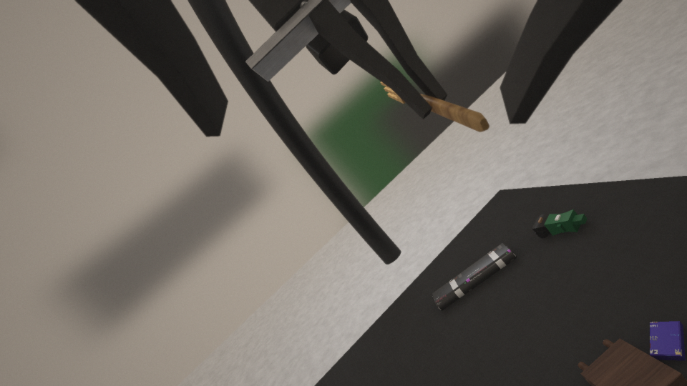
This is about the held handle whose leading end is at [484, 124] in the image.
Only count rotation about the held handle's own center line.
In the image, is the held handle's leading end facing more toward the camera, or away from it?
Toward

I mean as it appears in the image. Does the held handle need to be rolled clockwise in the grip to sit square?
No
